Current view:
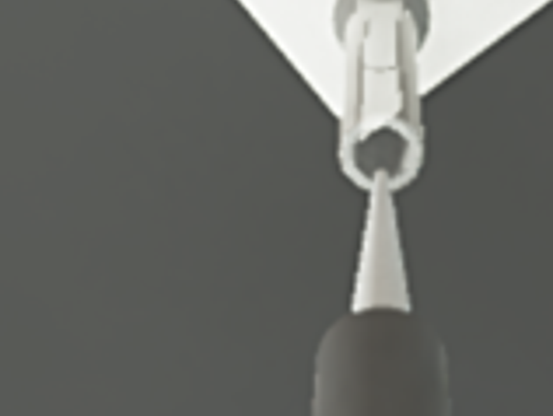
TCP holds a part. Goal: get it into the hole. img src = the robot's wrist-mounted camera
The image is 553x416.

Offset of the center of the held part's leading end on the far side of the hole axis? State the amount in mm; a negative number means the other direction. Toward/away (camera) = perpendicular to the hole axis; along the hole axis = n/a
-2.6
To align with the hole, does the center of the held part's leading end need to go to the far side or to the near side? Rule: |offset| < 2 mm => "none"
Far side
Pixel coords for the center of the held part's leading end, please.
(381, 175)
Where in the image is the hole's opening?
(381, 154)
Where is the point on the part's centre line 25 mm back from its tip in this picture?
(381, 257)
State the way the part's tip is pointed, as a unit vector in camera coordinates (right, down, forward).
[0.00, -0.52, 0.85]
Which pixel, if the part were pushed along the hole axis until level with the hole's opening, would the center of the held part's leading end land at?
(381, 136)
